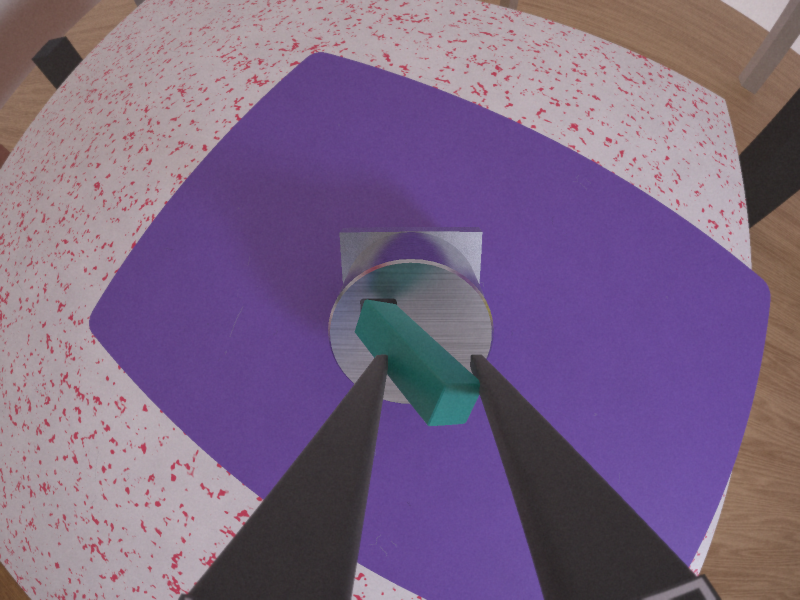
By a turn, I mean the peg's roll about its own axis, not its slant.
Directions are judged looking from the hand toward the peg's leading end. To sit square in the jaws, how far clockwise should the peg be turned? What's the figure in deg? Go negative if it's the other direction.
-21.9

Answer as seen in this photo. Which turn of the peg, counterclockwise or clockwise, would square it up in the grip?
counterclockwise
